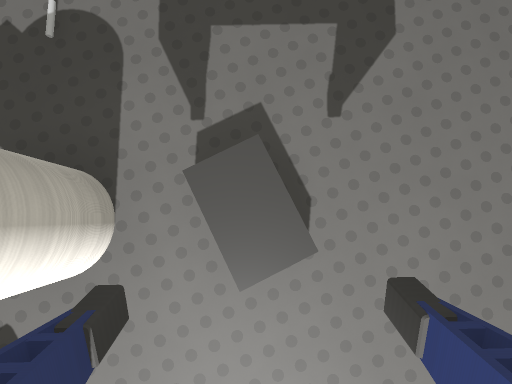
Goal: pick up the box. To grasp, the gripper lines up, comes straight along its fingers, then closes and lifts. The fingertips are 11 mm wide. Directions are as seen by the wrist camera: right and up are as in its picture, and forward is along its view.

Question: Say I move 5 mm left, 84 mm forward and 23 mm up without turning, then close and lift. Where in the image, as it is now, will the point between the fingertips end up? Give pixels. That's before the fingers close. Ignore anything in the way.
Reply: (248, 210)

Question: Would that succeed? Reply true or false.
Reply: true

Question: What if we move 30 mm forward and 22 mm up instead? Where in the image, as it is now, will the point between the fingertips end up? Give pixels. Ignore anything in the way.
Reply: (256, 221)

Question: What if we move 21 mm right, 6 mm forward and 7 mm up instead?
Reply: (314, 272)
